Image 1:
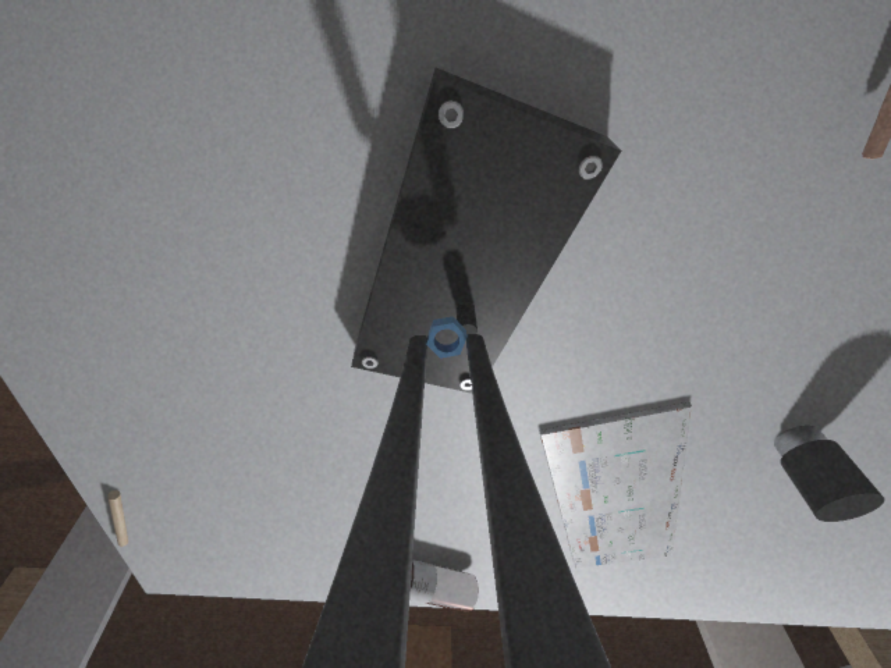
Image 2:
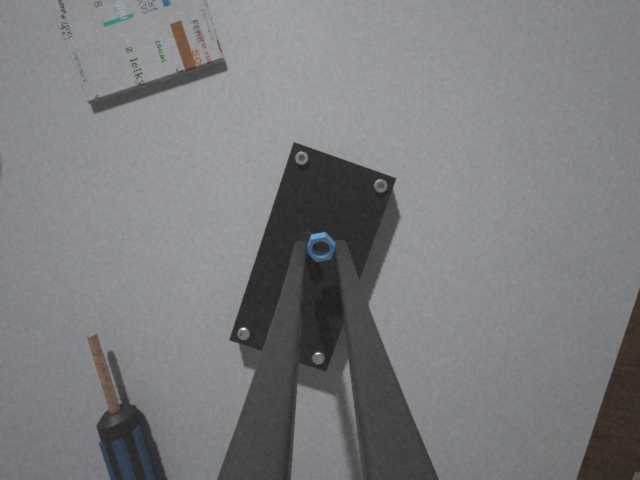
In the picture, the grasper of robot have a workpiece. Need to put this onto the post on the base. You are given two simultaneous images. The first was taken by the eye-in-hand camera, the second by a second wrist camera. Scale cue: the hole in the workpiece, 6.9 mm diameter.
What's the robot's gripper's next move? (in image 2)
Swing the workpiece's back end 18 deg toward the top of the picture, pivoting on its leading end. Move the workpiece 6 mm left and 2 mm toward the top of the picture. Then slide it straight on.
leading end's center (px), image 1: (446, 333)
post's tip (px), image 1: (467, 331)
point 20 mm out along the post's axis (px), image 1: (472, 383)
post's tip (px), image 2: (305, 239)
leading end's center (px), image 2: (320, 244)
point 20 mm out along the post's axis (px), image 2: (302, 245)
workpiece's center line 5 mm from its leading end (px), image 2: (320, 249)
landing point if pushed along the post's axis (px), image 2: (320, 243)
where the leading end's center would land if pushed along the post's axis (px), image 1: (446, 327)
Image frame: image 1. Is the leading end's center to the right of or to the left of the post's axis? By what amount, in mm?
left, 6 mm
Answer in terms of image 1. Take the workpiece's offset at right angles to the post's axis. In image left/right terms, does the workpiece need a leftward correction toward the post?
No
